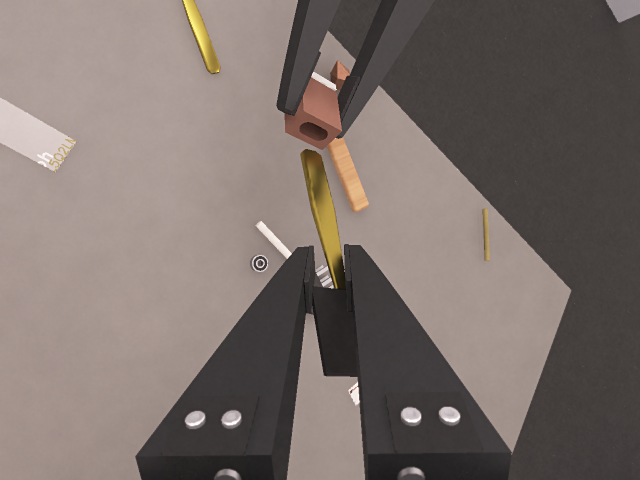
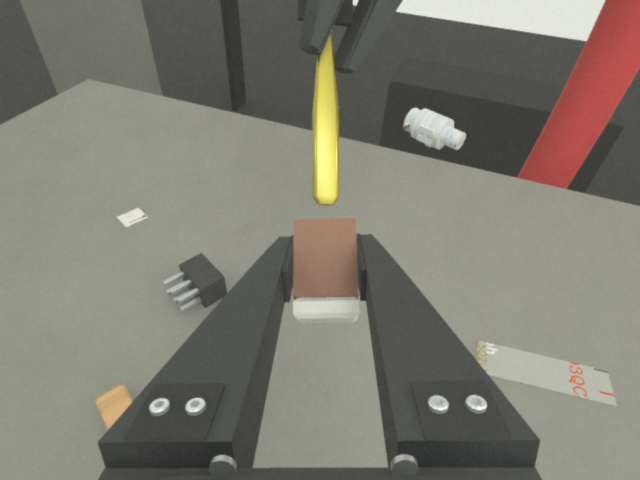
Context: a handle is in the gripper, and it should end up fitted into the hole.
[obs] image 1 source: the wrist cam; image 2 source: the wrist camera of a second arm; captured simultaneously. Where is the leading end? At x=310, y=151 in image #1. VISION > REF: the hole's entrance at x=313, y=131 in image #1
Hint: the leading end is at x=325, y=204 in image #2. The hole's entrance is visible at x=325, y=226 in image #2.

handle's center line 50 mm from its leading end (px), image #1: x=323, y=211
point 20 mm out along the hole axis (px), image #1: x=315, y=156
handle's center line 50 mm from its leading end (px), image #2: x=325, y=110
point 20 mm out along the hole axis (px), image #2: x=324, y=188
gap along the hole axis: 13.0 mm
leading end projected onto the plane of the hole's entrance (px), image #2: x=326, y=229
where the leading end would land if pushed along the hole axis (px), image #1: x=308, y=136
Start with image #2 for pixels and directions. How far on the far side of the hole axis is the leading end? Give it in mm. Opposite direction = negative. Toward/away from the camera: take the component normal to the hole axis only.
4.6
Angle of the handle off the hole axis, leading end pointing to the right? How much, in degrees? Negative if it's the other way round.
-1
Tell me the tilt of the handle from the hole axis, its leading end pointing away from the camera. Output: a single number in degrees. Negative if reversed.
10
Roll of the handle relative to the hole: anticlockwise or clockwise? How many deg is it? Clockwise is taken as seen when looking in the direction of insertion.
anticlockwise, 13°
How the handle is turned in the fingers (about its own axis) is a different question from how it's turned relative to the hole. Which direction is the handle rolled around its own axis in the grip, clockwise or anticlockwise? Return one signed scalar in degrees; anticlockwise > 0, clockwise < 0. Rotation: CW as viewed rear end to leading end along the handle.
-26
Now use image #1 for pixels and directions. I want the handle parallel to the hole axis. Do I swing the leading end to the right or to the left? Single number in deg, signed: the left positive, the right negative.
-5
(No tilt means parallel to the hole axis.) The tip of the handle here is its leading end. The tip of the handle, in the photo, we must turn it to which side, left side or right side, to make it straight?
right
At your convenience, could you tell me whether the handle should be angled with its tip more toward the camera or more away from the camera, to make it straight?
Toward
